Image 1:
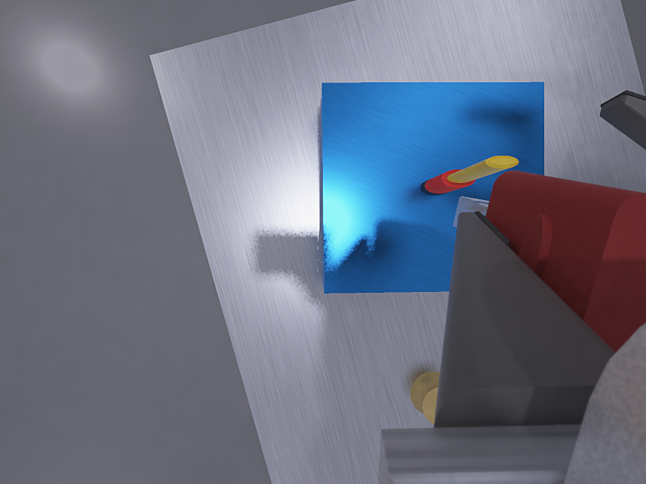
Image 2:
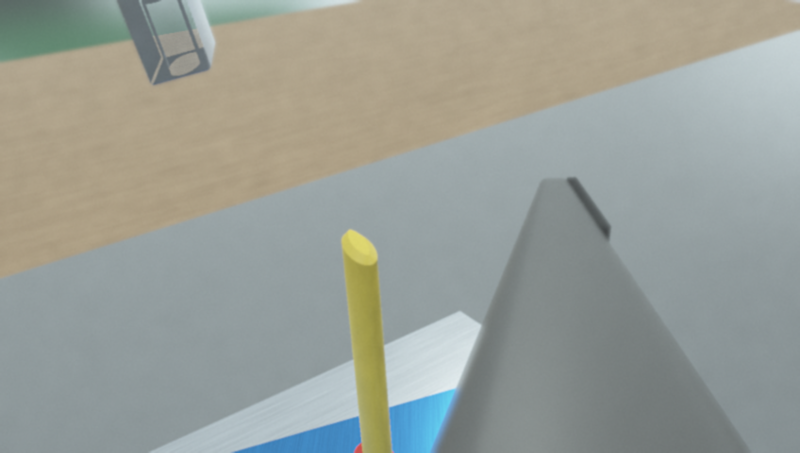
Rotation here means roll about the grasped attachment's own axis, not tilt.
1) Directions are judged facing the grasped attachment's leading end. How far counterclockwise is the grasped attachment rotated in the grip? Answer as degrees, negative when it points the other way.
+11
